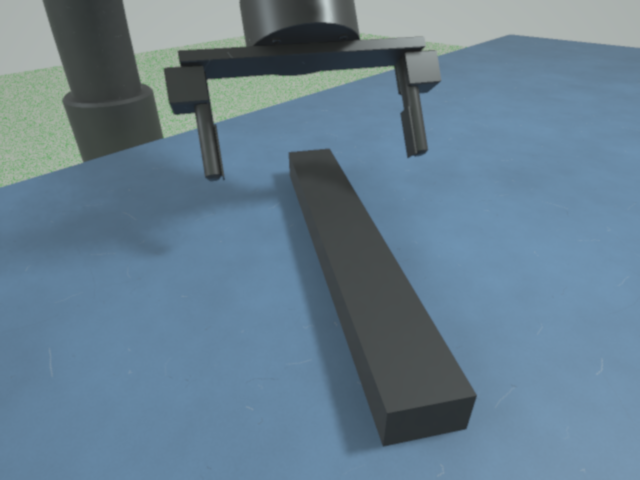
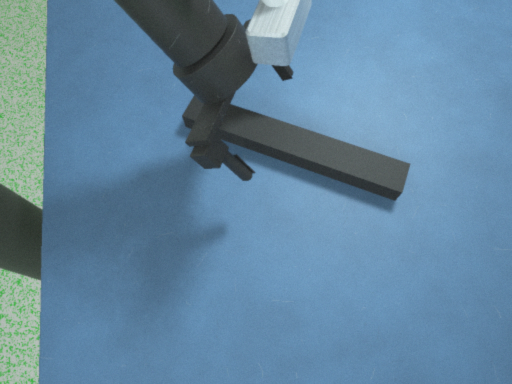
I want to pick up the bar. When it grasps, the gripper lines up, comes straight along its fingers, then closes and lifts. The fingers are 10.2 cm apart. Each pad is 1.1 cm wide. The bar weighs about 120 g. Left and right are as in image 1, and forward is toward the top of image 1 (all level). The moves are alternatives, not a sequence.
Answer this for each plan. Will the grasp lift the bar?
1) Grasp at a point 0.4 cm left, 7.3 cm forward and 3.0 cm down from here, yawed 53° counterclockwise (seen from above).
No
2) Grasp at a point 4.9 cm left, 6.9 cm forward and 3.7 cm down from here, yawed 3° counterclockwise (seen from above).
No
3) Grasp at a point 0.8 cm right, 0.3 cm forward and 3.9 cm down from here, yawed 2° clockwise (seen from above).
Yes
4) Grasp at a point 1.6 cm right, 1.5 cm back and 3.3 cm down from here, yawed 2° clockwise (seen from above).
Yes
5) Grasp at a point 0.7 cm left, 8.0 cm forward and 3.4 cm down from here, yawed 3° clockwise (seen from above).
Yes
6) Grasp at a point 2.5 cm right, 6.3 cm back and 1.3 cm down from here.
No
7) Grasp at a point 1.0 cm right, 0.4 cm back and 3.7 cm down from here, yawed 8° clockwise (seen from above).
Yes
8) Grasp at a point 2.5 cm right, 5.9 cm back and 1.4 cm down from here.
No
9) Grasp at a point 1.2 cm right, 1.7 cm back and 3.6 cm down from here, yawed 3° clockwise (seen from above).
Yes
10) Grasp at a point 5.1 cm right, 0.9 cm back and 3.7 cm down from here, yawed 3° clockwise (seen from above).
No
